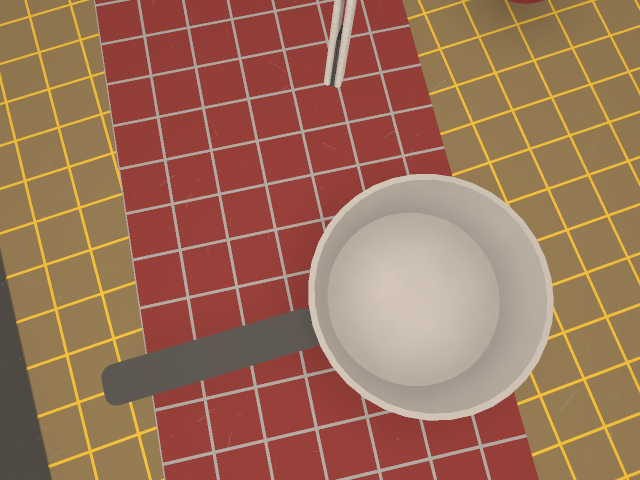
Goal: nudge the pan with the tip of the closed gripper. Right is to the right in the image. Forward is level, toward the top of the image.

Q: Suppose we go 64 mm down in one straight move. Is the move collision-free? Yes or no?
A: Yes
